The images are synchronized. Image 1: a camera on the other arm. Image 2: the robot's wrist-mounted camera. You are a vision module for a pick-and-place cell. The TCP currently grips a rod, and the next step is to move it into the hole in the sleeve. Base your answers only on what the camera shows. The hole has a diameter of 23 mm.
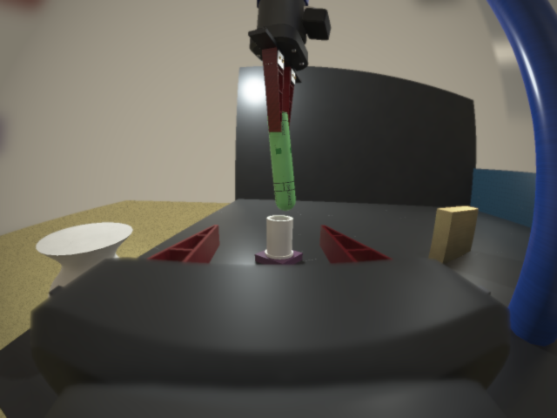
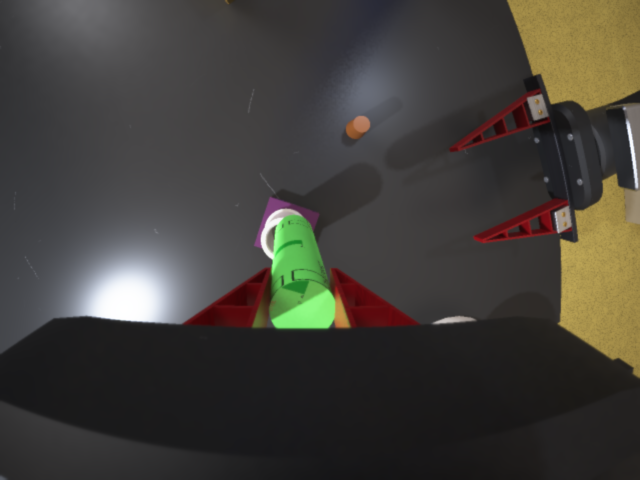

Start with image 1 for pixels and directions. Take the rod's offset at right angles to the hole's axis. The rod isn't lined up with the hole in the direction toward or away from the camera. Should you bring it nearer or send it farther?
Farther
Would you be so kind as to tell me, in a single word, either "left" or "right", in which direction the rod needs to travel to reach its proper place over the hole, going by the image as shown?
left
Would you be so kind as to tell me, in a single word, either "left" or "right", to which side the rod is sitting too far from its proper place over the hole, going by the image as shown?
right
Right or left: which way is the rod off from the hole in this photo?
It's off to the right.
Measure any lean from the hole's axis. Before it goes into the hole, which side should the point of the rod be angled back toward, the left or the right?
It should be angled back toward the left.
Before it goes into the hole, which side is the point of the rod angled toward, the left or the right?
It's angled toward the right.
